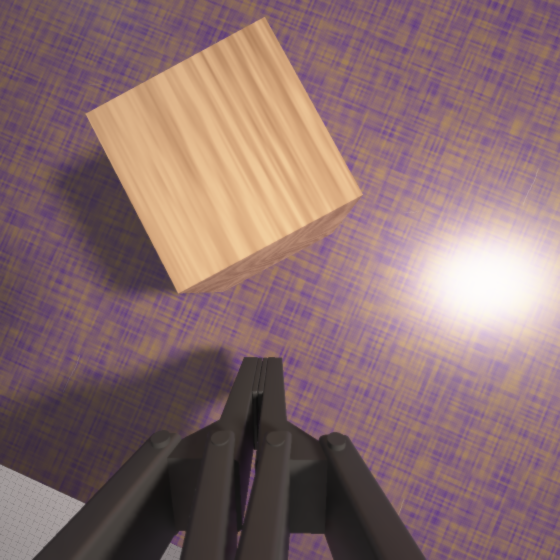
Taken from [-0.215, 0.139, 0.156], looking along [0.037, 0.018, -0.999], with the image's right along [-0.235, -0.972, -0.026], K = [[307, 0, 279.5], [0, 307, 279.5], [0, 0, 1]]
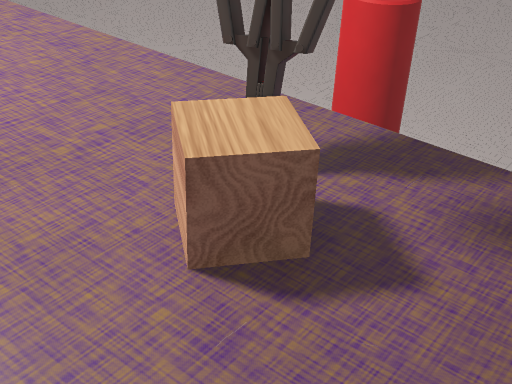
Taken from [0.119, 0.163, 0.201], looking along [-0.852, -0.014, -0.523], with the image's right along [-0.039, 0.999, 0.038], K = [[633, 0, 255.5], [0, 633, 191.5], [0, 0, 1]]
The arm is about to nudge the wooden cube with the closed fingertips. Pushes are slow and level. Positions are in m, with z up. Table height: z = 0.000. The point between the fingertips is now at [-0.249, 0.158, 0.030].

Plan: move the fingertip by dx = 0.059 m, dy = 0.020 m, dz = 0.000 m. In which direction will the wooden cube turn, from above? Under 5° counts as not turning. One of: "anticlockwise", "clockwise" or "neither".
clockwise

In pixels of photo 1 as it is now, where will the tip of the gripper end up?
[185, 255]

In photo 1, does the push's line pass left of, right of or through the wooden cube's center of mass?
Left of it
